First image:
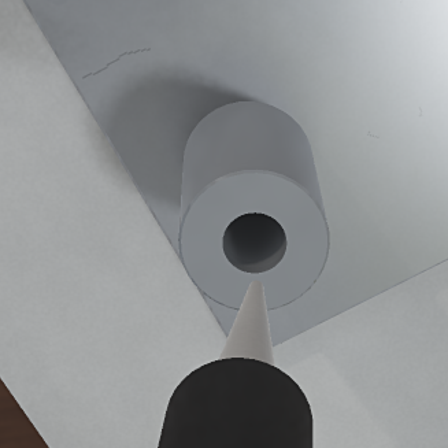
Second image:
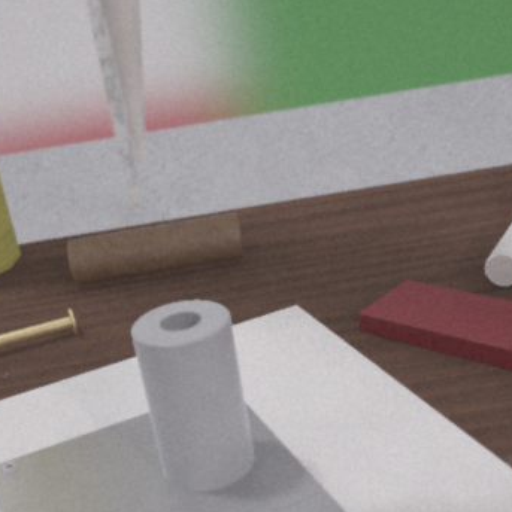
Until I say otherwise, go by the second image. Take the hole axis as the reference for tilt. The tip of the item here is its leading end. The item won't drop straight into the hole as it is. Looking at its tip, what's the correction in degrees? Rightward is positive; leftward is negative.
+4°

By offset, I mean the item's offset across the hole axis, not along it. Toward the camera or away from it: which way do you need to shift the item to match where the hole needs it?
Away

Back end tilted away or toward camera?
toward

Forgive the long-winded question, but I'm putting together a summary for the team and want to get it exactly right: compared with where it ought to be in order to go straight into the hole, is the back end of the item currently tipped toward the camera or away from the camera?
Toward

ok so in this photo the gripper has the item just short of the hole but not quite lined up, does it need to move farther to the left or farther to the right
farther to the right

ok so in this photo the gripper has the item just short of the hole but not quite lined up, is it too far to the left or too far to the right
too far to the left

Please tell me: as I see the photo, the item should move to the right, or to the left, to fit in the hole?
To the right
